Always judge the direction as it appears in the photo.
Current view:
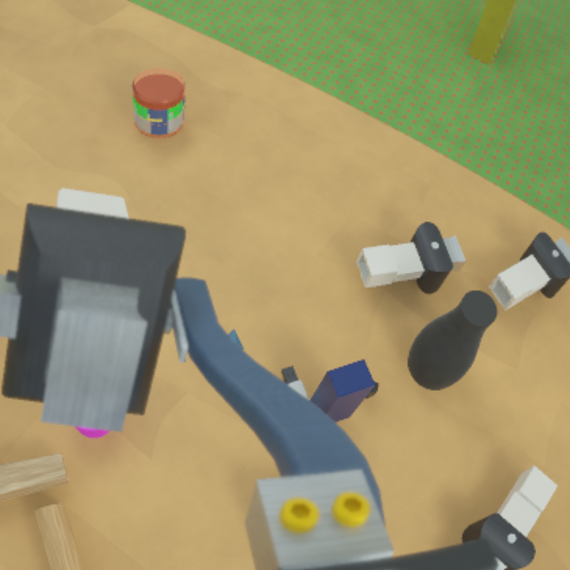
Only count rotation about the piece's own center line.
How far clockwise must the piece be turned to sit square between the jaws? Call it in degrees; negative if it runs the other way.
-9
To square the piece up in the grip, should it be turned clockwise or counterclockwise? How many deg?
Counterclockwise, 9 degrees
